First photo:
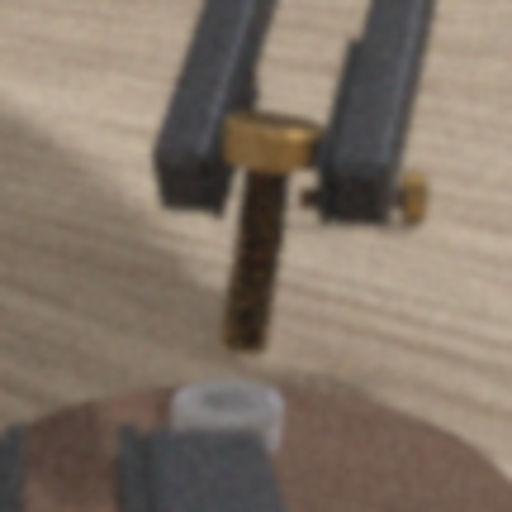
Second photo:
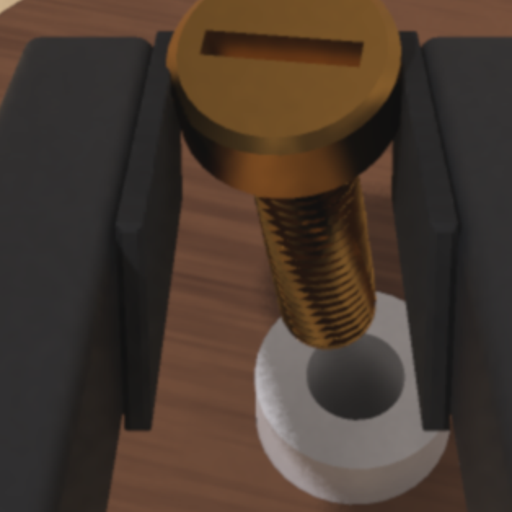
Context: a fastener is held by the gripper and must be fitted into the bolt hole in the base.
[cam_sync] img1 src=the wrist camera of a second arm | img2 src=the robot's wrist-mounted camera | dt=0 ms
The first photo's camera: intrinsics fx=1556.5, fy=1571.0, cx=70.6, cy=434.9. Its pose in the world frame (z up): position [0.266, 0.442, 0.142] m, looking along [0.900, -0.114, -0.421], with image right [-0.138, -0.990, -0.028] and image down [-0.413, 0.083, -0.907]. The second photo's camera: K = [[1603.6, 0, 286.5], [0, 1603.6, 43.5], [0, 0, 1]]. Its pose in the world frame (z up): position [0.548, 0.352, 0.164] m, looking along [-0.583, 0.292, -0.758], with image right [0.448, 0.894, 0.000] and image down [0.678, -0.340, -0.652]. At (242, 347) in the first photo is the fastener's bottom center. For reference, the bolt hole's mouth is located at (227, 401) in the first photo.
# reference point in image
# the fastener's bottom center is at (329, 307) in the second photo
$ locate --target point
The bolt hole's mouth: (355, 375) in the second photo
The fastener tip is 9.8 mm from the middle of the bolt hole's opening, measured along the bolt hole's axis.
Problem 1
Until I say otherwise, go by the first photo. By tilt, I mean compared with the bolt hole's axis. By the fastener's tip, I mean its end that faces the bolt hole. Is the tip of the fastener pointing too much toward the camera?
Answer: Yes
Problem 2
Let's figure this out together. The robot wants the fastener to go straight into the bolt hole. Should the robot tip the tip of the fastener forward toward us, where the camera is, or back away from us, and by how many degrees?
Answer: Back away from us, 2.4 degrees.
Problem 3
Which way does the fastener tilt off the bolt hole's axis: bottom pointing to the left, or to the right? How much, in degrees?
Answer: Left, 6.8°
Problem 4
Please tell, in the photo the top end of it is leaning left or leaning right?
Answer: right
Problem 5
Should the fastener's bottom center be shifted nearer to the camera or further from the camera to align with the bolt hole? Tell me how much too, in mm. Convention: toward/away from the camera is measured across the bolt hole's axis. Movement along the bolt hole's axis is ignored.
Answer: Further, 1.3 mm
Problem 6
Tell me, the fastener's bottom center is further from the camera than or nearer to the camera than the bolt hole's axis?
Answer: Nearer
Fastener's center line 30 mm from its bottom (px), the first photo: (270, 157)
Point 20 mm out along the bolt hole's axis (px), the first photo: (229, 282)
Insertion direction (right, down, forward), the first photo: [0.03, 0.91, 0.42]
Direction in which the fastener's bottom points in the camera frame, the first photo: [-0.09, 0.91, 0.39]
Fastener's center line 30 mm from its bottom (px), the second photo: (290, 98)
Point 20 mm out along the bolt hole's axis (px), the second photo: (363, 245)
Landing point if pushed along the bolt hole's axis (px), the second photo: (326, 367)
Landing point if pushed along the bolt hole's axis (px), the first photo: (241, 404)
